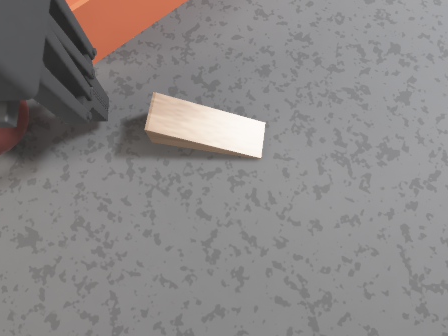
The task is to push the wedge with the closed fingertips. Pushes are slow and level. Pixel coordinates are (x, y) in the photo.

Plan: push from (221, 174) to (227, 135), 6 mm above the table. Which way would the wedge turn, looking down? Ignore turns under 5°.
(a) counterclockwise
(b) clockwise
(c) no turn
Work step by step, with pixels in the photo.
In the photo, it goes mostly up.
The center of mass is at (194, 126).
The push's line passes right of the center of mass.
Pushing up, right of the center of mass, turns it counterclockwise.
Answer: a
